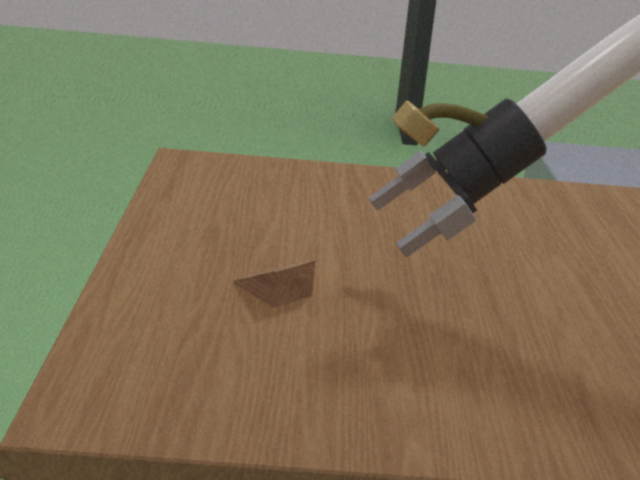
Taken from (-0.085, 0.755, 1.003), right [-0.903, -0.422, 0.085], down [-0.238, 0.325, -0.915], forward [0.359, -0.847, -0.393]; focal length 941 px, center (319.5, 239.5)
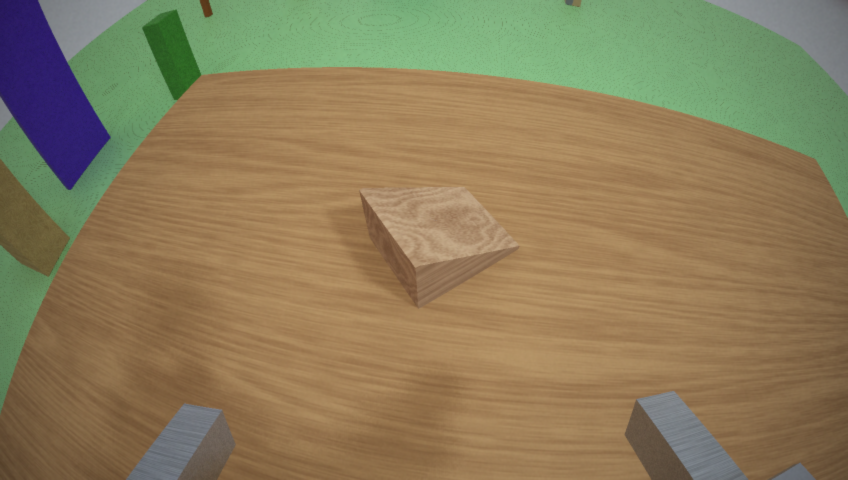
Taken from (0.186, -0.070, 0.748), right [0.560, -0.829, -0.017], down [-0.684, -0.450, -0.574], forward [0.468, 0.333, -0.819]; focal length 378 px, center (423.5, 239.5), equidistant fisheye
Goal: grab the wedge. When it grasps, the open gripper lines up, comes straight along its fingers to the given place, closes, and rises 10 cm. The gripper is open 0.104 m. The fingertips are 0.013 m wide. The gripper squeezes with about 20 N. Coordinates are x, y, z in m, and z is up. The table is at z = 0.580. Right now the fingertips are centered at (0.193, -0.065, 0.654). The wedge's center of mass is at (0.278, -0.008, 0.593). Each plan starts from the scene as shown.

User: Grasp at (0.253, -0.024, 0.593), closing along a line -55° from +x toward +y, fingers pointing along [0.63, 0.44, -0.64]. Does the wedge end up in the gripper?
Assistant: No.

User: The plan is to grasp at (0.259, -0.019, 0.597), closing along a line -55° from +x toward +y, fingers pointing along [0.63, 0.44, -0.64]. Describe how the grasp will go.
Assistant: It slips out as the fingers close.
